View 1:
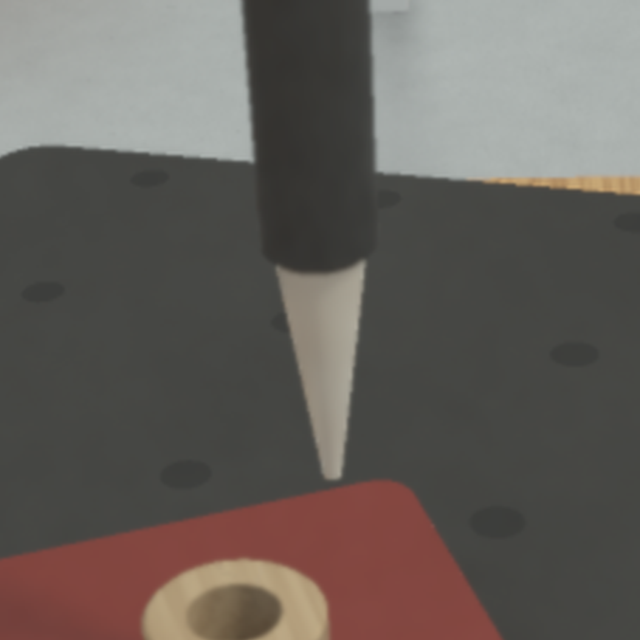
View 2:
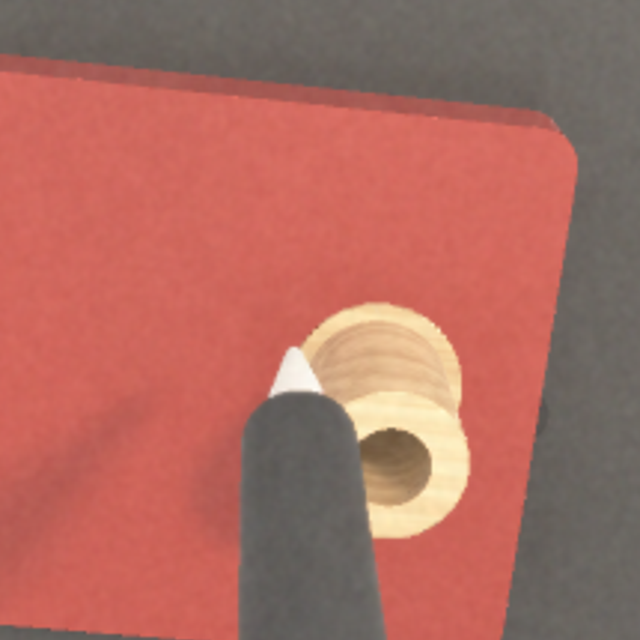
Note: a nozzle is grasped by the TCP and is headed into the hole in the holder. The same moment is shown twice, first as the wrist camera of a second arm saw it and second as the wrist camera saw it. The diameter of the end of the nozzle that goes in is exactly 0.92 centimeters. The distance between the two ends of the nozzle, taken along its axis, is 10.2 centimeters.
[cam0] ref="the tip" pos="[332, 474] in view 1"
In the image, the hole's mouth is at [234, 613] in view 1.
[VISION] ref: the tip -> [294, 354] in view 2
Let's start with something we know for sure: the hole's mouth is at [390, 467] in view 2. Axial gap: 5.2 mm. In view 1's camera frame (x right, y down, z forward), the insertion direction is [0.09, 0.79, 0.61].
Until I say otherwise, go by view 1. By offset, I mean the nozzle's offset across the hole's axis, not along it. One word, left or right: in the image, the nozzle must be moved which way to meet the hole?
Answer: left

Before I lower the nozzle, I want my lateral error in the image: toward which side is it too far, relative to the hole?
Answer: The right.

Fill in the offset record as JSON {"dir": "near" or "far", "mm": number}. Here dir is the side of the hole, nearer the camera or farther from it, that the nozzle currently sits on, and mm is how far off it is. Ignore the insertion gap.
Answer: {"dir": "far", "mm": 16.2}

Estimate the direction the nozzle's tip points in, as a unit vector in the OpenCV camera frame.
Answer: [0.09, 0.79, 0.61]

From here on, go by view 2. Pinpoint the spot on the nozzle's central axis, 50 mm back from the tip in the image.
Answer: [305, 540]

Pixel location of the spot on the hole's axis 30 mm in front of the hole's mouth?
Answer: [410, 578]

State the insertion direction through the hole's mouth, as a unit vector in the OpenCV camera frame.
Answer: [-0.03, -0.34, 0.94]

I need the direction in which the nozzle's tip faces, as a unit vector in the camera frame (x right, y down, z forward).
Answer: [-0.03, -0.34, 0.94]

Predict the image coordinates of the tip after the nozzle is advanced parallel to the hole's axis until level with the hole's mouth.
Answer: [293, 340]

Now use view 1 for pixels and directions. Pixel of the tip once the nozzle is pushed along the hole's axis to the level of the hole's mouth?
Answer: [334, 514]
